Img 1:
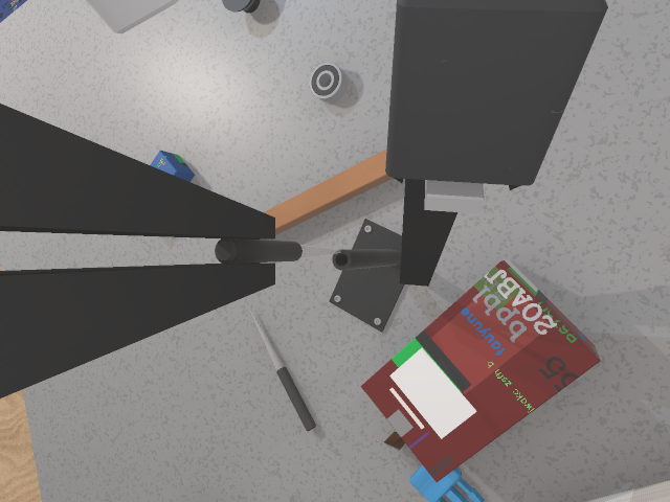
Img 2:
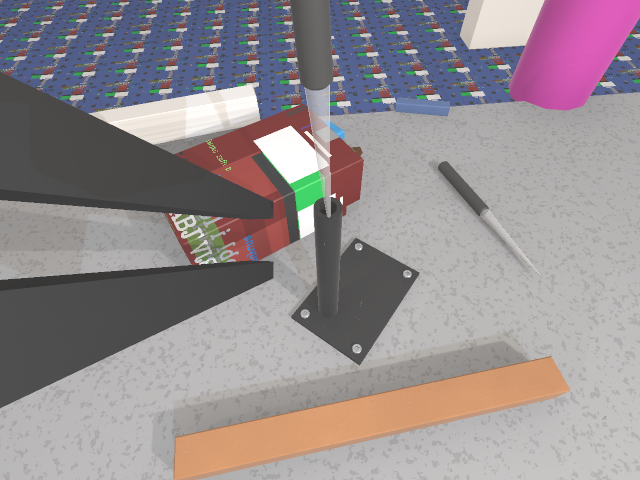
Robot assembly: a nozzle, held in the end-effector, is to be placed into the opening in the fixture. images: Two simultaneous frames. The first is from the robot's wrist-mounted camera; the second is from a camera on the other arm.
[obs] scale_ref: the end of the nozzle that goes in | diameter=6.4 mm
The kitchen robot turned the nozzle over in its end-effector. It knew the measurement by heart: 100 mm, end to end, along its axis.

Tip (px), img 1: (339, 251)
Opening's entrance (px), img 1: (341, 259)
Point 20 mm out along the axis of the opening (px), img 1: (324, 260)
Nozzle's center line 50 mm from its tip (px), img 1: (295, 251)
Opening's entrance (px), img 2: (327, 207)
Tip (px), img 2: (328, 216)
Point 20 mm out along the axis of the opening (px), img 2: (327, 166)
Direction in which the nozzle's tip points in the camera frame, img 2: [0.08, 0.59, 0.80]
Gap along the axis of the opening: 0.2 mm
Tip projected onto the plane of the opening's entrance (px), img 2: (328, 216)
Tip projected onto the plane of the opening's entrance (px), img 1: (339, 251)
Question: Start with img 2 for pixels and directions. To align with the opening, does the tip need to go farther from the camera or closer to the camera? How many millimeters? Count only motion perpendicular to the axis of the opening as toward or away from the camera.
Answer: Farther, 4.2 mm
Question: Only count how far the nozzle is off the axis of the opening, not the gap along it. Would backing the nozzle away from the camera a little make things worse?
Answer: No
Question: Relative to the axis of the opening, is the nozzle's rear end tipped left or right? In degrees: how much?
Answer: Left, 3°
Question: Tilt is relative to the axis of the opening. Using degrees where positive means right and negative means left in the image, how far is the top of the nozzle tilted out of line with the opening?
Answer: -3°
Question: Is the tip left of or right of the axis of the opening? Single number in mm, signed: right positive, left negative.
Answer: 0.2
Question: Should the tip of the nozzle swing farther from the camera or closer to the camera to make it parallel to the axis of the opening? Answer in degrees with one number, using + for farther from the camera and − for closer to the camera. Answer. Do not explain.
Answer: 0
